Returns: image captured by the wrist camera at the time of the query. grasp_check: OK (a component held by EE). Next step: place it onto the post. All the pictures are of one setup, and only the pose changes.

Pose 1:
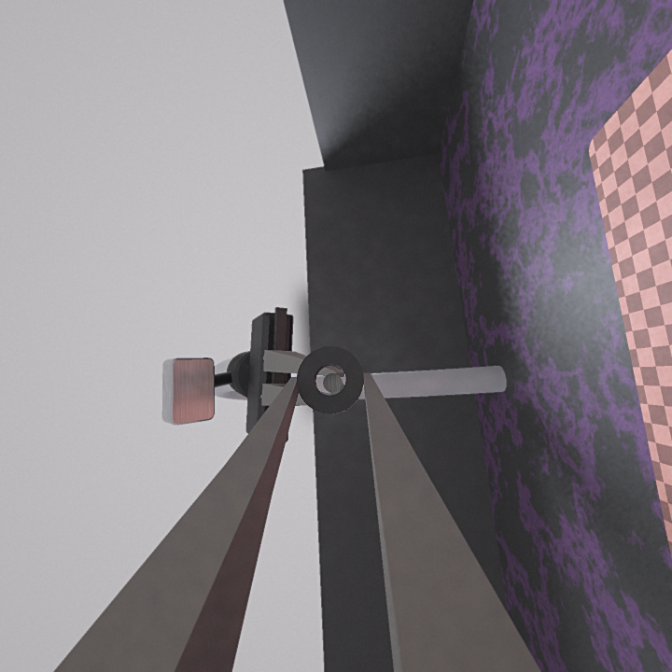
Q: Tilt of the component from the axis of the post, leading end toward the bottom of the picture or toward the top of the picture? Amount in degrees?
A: 0°
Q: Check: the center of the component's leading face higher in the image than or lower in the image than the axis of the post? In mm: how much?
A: 0 mm
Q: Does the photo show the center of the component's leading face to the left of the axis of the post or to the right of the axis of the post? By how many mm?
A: 0 mm
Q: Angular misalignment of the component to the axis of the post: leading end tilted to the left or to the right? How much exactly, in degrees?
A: 0°
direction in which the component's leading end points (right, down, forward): [0.07, 0.25, 0.97]

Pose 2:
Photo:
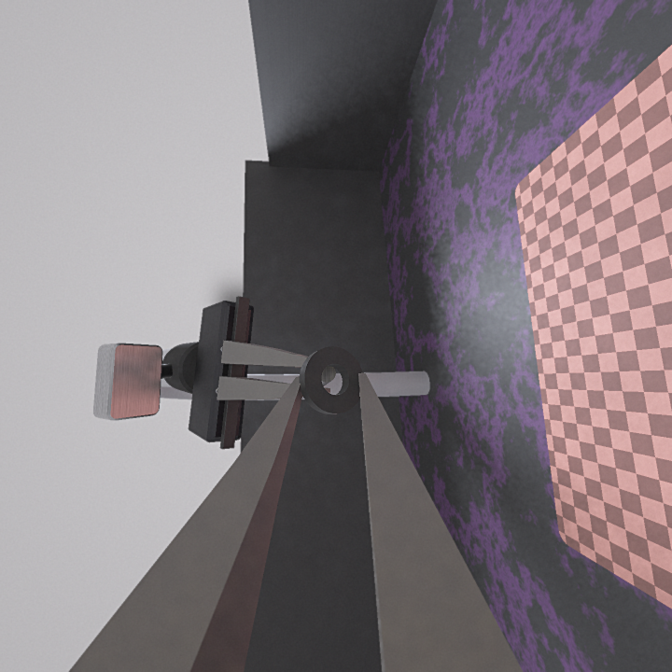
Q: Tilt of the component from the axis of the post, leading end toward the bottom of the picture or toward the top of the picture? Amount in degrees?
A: down, 1°
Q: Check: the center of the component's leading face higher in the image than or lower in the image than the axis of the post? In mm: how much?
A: lower, 5 mm
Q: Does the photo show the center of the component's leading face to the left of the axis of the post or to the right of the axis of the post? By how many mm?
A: 0 mm
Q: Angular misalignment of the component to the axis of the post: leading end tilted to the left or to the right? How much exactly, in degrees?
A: left, 17°
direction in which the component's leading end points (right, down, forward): [-0.47, 0.25, 0.85]

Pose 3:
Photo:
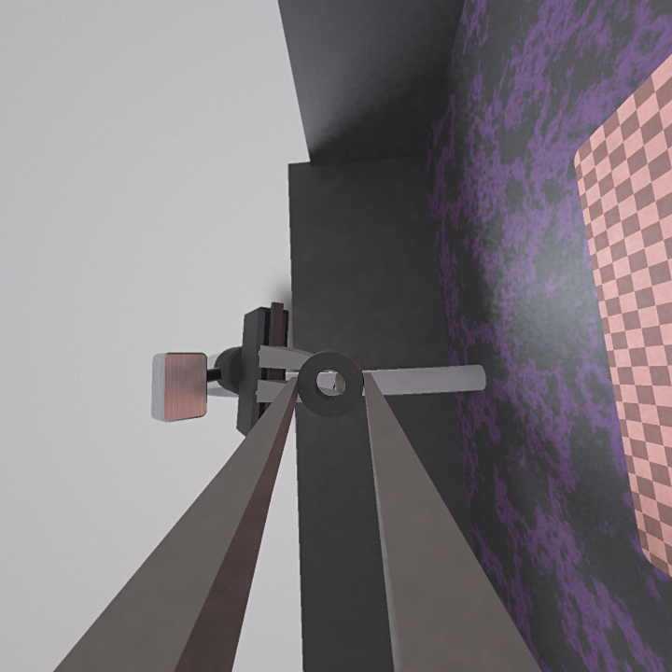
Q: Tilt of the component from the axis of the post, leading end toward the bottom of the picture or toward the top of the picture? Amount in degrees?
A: up, 21°
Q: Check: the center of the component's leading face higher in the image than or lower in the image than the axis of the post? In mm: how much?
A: lower, 2 mm
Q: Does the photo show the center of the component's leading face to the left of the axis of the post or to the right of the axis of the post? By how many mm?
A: left, 6 mm
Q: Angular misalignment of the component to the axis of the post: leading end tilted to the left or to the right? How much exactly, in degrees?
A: right, 8°
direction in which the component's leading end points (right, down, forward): [0.13, -0.13, 0.98]

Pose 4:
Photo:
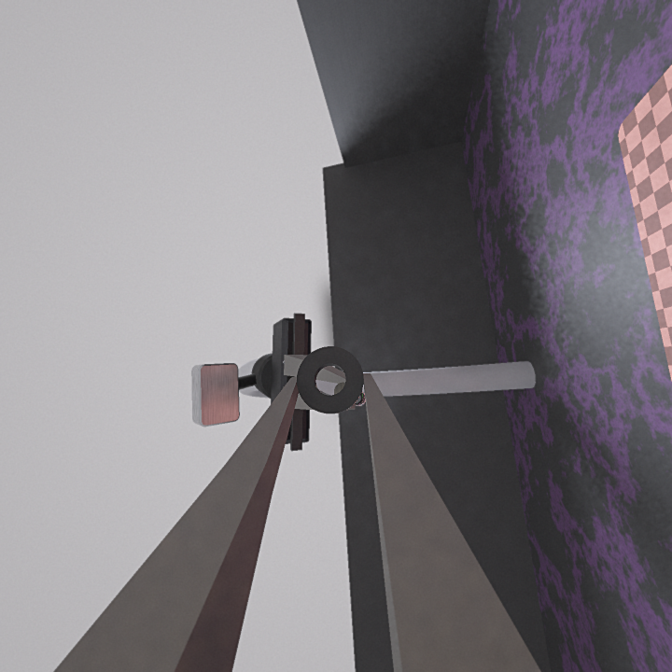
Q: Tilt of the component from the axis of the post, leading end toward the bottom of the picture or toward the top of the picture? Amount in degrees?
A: down, 1°
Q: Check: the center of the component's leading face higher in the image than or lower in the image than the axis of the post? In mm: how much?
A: higher, 4 mm
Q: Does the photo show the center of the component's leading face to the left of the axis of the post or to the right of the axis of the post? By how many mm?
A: left, 3 mm
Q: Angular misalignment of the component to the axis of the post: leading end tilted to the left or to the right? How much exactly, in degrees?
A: left, 5°
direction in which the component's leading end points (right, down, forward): [0.07, 0.25, 0.97]

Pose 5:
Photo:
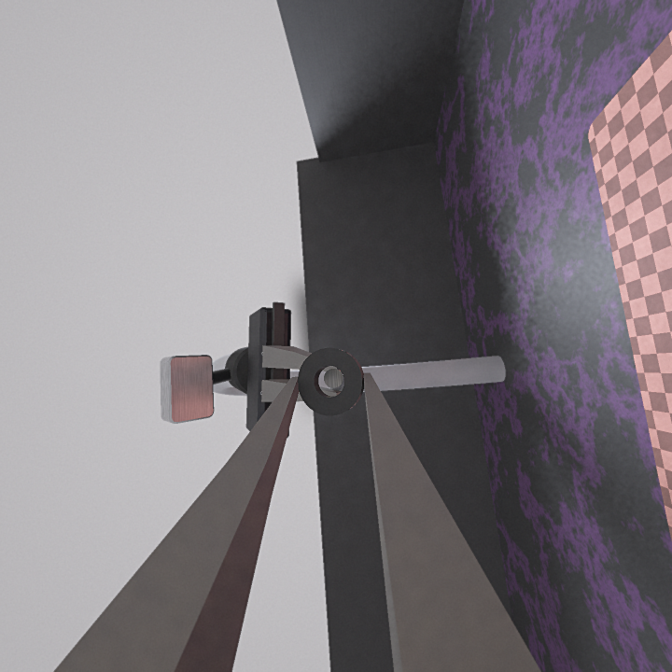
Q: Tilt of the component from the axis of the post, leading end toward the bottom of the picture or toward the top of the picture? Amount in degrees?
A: up, 7°
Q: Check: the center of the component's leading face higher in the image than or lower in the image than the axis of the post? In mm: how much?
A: lower, 2 mm
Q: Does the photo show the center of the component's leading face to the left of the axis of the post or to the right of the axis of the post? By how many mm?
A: 0 mm
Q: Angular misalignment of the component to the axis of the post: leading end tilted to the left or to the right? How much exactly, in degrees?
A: right, 11°
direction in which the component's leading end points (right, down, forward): [0.26, 0.11, 0.96]

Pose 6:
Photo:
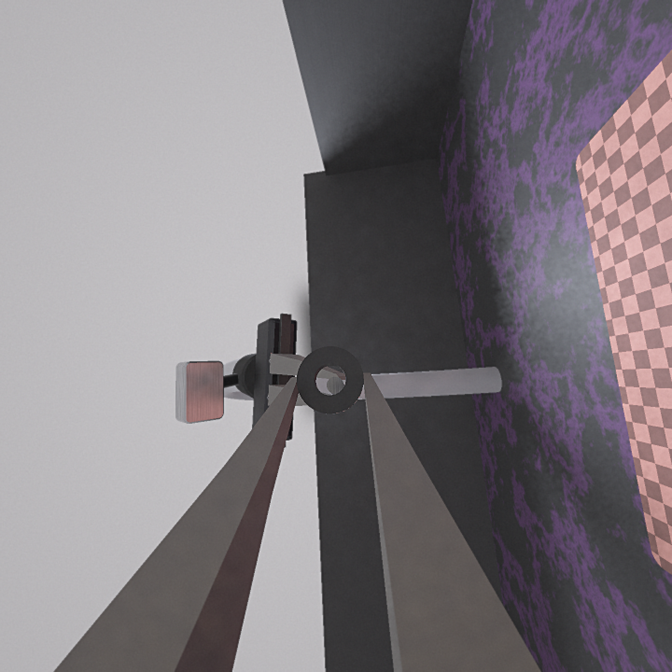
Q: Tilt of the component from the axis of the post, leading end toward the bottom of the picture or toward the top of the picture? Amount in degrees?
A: 0°
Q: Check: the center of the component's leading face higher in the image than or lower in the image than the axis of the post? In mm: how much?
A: lower, 1 mm
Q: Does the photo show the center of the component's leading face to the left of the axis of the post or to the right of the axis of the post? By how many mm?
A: 0 mm
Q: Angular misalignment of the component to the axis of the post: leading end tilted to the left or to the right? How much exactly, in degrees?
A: 0°
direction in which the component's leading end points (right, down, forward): [0.07, 0.25, 0.97]
